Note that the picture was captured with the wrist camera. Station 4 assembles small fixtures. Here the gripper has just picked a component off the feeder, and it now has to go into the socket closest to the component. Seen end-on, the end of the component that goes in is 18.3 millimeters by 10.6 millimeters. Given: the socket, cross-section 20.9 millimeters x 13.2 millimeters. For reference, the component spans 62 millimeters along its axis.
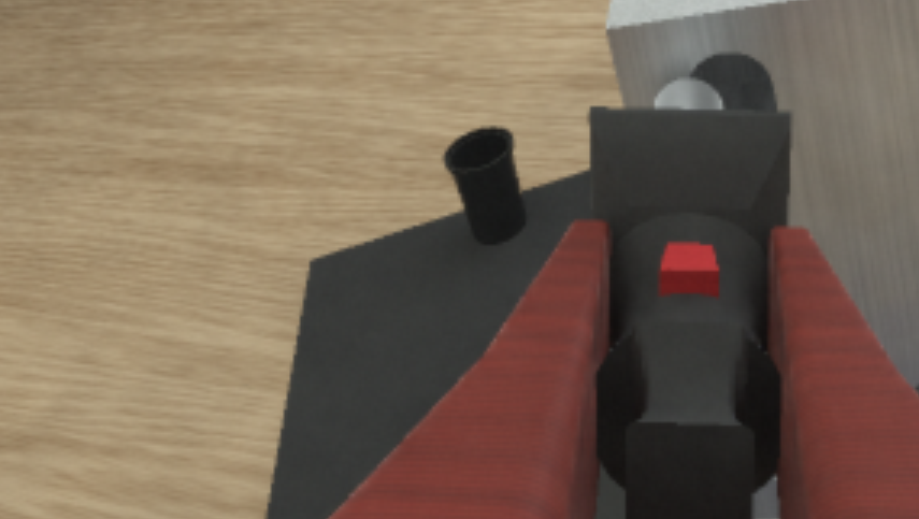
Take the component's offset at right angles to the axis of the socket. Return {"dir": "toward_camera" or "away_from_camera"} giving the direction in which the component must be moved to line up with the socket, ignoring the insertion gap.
{"dir": "toward_camera"}

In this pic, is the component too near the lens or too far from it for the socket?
Too far

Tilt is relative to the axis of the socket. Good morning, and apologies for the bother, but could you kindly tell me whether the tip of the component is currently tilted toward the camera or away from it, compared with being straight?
Away

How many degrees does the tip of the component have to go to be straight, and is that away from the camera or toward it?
2°, toward the camera

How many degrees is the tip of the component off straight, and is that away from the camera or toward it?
2°, away from the camera

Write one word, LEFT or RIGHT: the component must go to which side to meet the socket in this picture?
RIGHT

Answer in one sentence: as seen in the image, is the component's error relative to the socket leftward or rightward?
Its error is leftward.

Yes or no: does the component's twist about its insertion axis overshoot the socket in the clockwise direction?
Yes
